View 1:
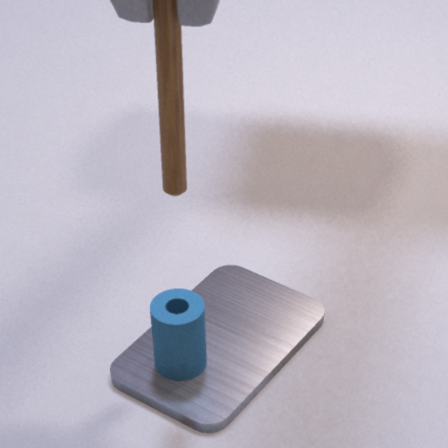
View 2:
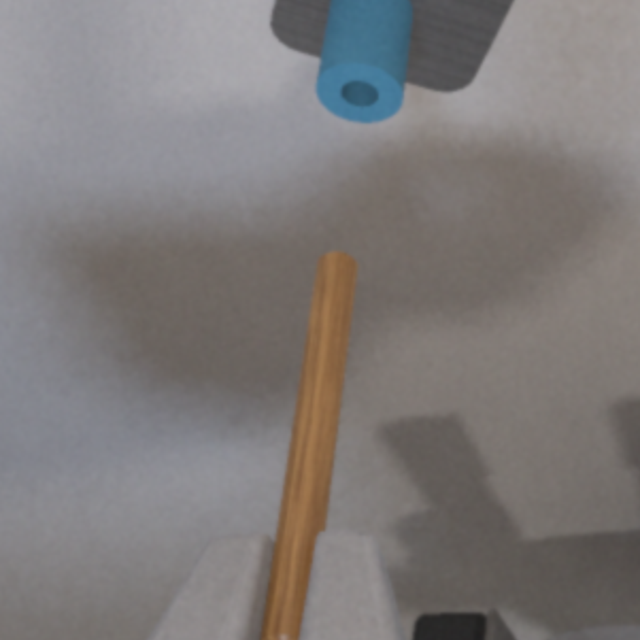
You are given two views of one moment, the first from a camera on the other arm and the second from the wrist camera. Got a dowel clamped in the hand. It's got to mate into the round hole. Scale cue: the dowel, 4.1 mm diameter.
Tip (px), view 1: (175, 191)
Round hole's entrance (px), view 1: (177, 306)
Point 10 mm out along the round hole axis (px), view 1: (174, 263)
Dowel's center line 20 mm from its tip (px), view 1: (170, 83)
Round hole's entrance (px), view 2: (359, 94)
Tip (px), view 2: (338, 258)
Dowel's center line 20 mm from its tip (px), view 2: (314, 433)
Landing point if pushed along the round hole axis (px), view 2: (363, 86)
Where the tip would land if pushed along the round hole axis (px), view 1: (181, 302)
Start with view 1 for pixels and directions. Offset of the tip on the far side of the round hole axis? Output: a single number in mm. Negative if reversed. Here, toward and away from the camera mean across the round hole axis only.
1.0
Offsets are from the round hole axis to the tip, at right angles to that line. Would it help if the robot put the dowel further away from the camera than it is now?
No
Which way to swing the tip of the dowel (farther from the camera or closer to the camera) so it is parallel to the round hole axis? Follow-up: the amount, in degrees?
1° farther
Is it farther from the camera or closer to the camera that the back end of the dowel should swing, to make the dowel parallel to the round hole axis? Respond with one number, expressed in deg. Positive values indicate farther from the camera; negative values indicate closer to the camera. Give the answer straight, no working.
-1
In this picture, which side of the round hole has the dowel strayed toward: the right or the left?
It has strayed toward the right.
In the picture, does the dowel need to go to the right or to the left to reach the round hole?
It needs to go to the left.
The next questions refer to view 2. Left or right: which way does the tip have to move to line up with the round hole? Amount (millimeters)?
0.2 mm left
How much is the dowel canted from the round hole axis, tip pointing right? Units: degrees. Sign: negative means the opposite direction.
0
